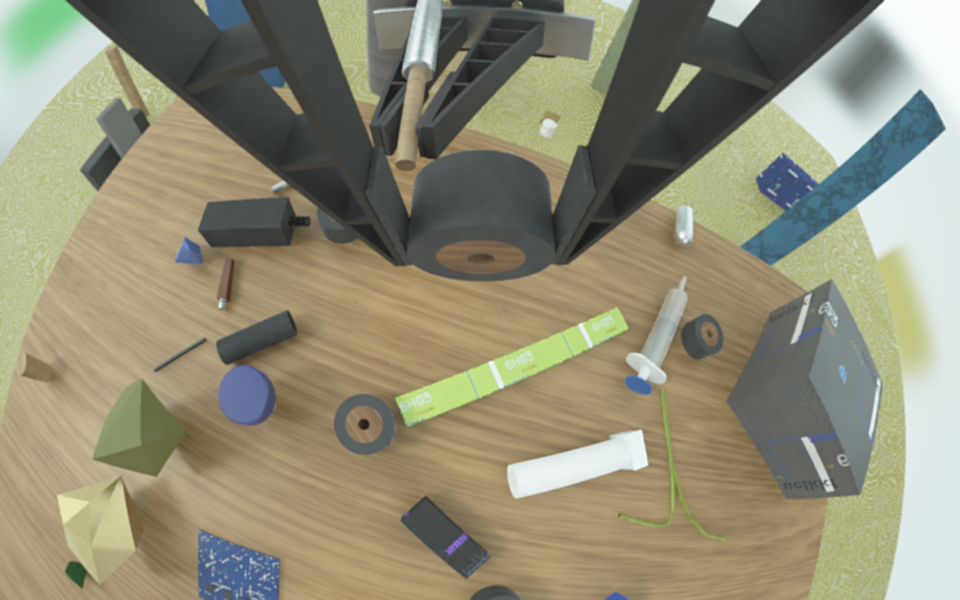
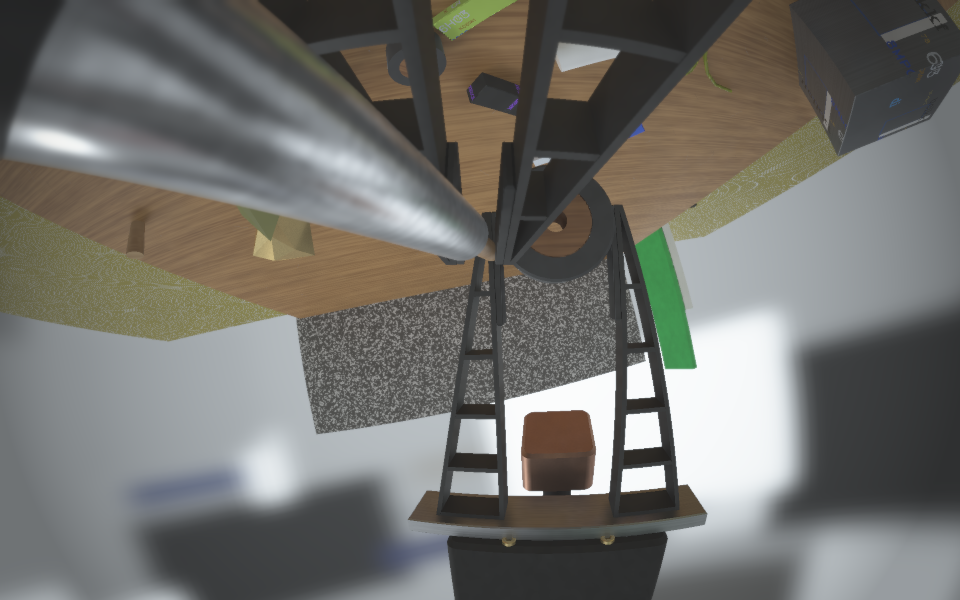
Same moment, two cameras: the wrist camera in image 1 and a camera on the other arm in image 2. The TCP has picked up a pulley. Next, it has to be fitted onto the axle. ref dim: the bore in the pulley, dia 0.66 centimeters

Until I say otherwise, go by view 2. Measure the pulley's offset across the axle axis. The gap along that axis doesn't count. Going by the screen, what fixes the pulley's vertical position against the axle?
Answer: Bring it lower
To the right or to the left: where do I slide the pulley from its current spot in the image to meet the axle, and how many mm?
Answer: To the left, 17.9 mm
